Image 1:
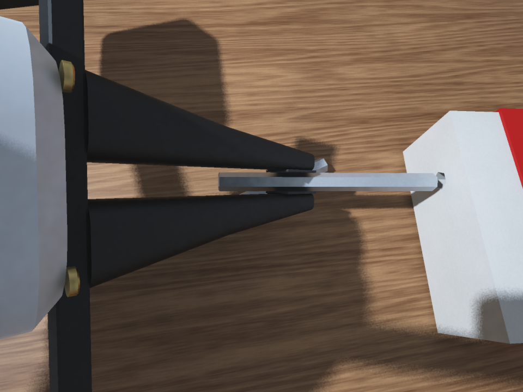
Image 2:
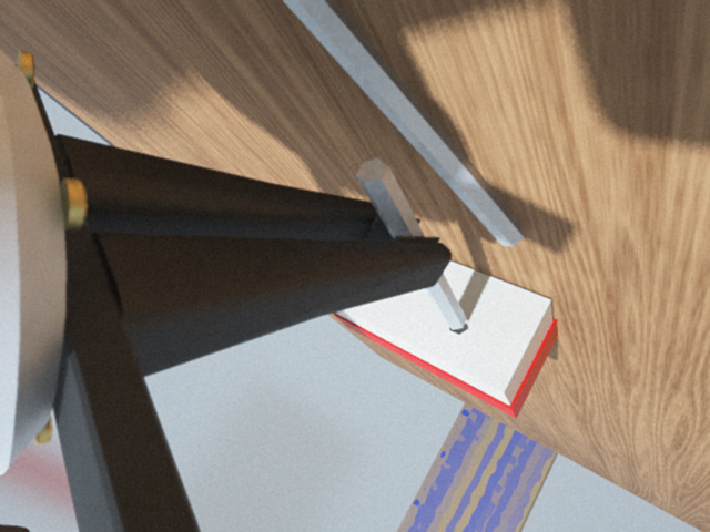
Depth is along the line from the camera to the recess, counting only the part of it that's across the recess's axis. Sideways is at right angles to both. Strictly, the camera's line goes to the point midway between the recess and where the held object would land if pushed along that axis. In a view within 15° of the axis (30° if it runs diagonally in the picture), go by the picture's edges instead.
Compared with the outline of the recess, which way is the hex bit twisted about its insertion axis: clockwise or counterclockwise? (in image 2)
It's twisted clockwise.

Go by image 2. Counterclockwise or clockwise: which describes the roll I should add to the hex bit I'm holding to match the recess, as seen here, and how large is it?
Counterclockwise, 21.4°.

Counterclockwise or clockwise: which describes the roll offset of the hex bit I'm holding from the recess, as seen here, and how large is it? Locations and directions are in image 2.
Clockwise, 21.4°.
